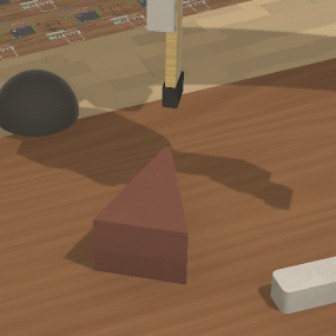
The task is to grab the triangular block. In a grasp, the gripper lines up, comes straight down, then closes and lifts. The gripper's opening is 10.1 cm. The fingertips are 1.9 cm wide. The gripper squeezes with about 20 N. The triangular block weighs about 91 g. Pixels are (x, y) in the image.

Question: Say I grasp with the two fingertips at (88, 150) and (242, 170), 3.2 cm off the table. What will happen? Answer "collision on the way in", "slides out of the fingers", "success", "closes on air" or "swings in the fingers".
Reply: success
